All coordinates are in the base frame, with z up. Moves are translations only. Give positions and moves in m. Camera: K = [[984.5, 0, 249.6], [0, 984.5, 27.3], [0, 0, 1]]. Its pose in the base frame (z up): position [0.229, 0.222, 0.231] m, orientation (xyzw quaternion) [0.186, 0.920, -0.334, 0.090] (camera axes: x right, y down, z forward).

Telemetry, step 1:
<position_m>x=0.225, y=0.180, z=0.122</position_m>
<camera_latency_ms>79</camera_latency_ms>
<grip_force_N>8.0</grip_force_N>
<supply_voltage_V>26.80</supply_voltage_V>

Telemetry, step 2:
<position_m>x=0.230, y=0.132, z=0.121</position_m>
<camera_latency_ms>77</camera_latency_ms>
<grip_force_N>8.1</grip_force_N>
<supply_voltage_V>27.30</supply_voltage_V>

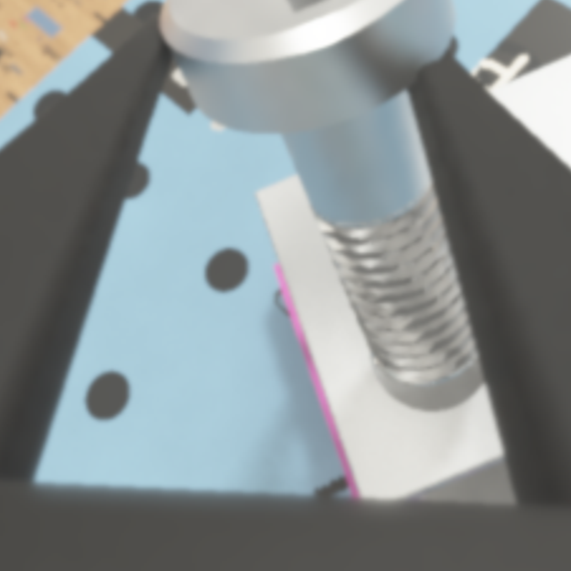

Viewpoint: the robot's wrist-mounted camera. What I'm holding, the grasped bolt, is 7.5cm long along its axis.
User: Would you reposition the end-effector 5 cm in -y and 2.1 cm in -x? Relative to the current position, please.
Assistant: x=-0.021, y=-0.050, z=0.000
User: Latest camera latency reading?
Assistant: 77 ms
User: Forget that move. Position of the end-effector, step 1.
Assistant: x=0.225, y=0.180, z=0.122
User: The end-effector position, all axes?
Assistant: x=0.230, y=0.132, z=0.121
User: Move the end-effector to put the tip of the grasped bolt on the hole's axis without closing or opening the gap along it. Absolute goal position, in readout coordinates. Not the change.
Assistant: x=0.230, y=0.131, z=0.121
